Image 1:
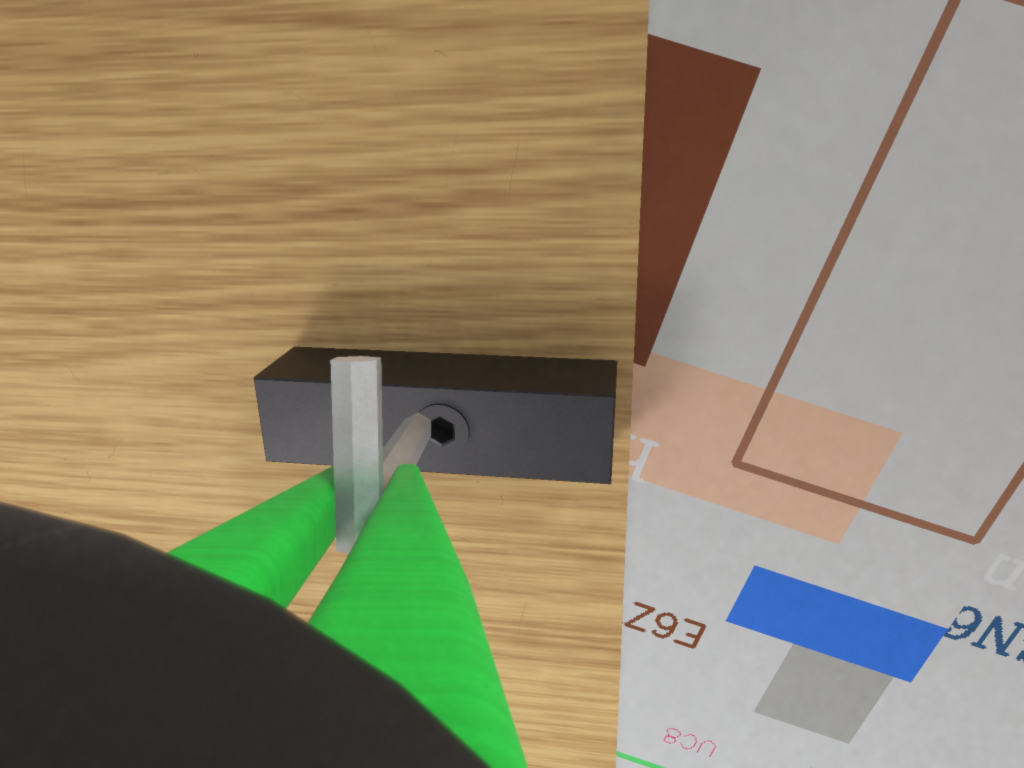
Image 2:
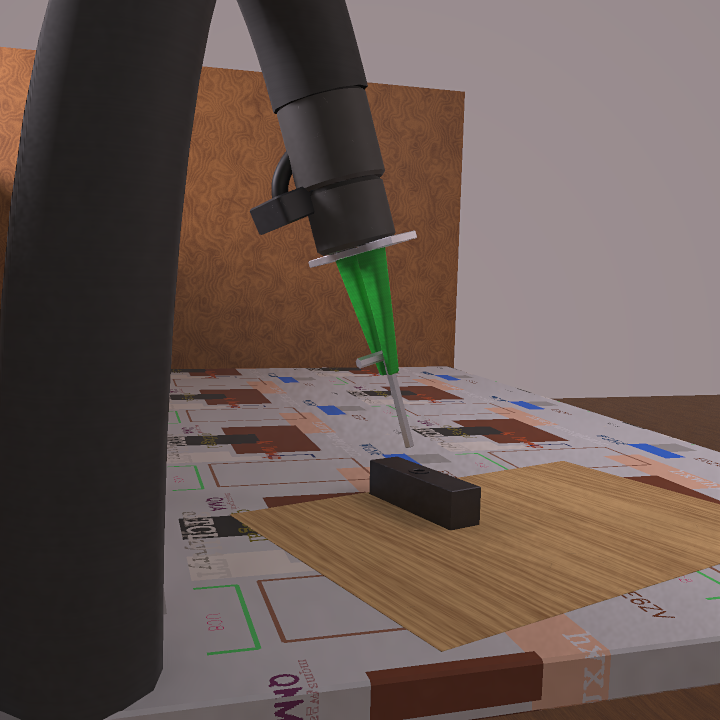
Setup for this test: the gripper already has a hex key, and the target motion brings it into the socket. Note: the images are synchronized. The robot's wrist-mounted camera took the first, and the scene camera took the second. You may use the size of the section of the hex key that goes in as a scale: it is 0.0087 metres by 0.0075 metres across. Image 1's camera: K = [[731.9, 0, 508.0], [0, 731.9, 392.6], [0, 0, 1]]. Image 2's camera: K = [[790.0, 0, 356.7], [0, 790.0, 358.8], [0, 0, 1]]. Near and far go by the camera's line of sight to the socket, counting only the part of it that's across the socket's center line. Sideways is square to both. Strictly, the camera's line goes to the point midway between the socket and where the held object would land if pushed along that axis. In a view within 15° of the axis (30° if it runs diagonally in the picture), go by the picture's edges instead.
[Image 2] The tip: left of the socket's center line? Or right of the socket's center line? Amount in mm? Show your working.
Tip at (409, 446), socket at (419, 470)
Gap along the axis ≈ 22.0 mm
Pushed straight in, it lands at (408, 471)
Its miss has a component of 10.4 px left
Scale that way ≈ 1.17 px/mm
Offset = 10.4 / 1.17 = 8.9 mm
Answer: left, 8.9 mm

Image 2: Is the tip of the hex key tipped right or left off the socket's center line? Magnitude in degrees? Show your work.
Tip at (409, 446)
50 mm back along its center line: (395, 389)
If it were straight, that would be at (411, 388)
The difference has a component of 16.2 px left
At about 1.19 px/mm, that's 16.2 / 1.19 = 13.6 mm
Its tail end leans asin(13.6 / 50) = 16° that way, so its tip points right
Answer: right, 16°

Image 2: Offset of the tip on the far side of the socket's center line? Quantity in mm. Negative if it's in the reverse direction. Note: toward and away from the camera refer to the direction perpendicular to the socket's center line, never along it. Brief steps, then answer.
Image 2: tip at (409, 446), socket at (419, 470)
Image 1: tip at (417, 427), socket at (440, 431)
Let g be the gap along the axis, d the offset away from image 2's camera, and s the offset to the right in image 2
s ≈ -8.8 mm
In image 2 it looks 19.4 mm out along the axis: 0.97 g + 0.25 d = 19.4
In image 1 it looks -6.2 mm across the axis (right is positive): 0.99 d - 0.15 s = -6.2
Solving: g = 22.0 mm, d = -7.6 mm
Answer: -7.6
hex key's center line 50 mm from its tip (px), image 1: (389, 474)
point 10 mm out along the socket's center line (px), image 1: (432, 445)
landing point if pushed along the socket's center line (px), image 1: (436, 397)
